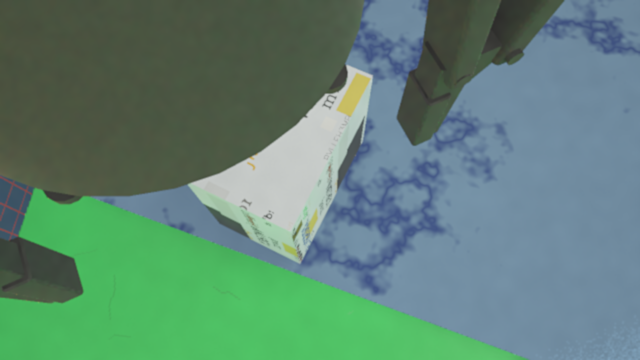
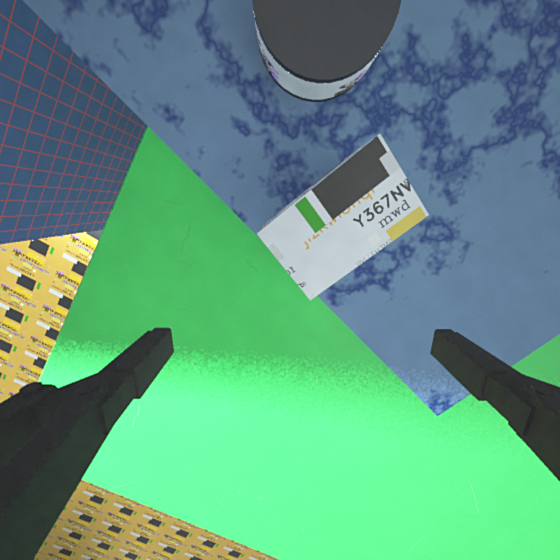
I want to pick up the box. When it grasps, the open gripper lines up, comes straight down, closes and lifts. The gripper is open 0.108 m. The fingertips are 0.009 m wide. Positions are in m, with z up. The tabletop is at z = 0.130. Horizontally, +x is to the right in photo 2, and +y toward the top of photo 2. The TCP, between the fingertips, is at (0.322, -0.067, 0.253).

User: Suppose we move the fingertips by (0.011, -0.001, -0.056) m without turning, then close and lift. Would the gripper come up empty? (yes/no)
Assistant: yes

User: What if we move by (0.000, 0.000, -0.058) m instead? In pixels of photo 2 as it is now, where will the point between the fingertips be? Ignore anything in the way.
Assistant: (294, 294)

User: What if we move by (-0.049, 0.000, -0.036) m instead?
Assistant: (208, 307)

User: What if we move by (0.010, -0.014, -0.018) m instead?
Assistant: (318, 348)

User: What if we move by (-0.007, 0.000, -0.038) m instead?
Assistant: (284, 305)

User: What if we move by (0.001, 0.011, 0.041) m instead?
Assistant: (320, 384)

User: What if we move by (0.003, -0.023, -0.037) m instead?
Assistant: (301, 343)

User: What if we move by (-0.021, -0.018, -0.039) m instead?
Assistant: (259, 334)

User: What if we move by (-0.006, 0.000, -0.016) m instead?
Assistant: (288, 324)
